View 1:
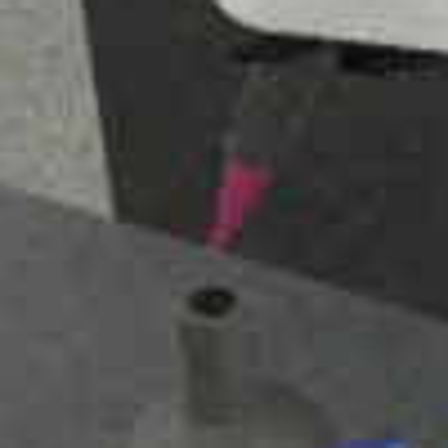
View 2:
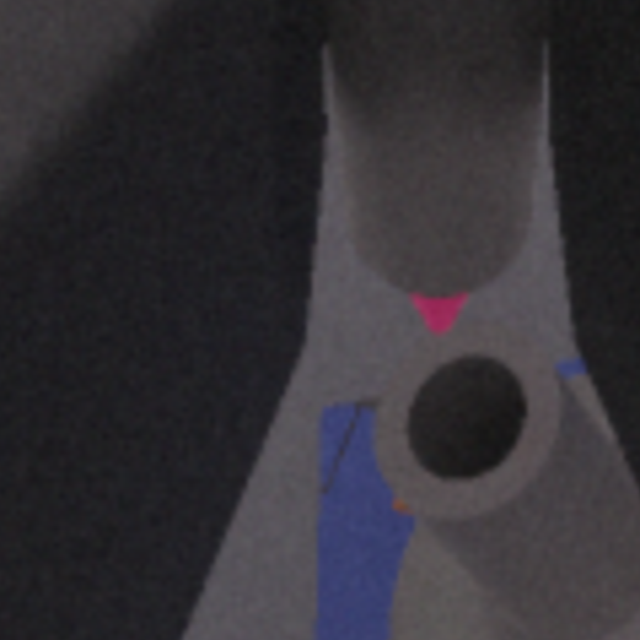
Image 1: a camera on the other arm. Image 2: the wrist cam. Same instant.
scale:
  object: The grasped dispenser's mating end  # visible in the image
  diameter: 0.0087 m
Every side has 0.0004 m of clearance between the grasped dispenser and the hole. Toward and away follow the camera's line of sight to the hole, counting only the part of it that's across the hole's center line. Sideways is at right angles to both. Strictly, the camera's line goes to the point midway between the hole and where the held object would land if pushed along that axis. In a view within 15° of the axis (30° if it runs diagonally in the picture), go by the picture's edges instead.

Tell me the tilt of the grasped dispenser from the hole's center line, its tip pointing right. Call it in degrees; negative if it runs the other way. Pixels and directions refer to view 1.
-23
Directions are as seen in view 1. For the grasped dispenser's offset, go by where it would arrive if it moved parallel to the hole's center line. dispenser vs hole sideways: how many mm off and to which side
1.4 mm, right
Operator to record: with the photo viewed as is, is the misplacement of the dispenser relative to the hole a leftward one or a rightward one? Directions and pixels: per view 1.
Rightward
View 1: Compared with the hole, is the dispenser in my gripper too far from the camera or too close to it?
It's too far from the camera.
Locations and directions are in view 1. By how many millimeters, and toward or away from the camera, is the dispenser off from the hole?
2.5 mm away from the camera.
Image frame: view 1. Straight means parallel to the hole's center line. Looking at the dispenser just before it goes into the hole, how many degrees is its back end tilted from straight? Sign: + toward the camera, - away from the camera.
+7°
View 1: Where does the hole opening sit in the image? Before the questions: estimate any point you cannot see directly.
(213, 301)
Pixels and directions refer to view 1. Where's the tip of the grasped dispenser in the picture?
(214, 249)
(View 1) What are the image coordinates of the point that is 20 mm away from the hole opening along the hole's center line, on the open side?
(202, 216)
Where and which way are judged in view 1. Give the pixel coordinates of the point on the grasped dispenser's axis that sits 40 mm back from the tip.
(282, 87)
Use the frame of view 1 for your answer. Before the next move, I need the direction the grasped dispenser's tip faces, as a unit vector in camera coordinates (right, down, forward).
[-0.33, 0.79, 0.52]
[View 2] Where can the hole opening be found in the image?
(466, 417)
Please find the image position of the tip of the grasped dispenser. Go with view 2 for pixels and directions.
(439, 321)
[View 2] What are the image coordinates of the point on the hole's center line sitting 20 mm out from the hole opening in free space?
(362, 291)
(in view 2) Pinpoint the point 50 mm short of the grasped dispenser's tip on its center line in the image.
(436, 44)
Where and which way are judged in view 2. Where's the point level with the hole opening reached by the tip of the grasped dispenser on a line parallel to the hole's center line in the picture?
(490, 385)
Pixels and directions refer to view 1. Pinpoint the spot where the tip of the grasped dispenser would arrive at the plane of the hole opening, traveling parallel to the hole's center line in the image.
(219, 292)
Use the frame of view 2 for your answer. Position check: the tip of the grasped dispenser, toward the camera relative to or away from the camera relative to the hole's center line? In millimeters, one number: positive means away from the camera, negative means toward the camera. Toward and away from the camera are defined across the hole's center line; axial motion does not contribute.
0.6
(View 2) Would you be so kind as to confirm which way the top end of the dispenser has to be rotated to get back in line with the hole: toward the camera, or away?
Away
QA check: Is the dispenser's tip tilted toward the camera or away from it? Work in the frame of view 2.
The tip is tilted 22° away from the camera.
